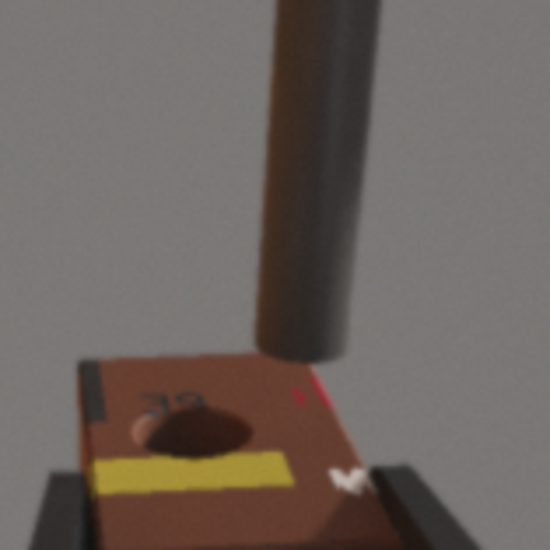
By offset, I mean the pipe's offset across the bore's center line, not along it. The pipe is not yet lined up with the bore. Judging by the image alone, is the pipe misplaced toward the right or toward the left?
Toward the right
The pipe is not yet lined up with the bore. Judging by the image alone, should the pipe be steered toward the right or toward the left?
Toward the left
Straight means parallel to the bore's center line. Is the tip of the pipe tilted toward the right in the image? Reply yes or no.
no
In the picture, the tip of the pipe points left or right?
left
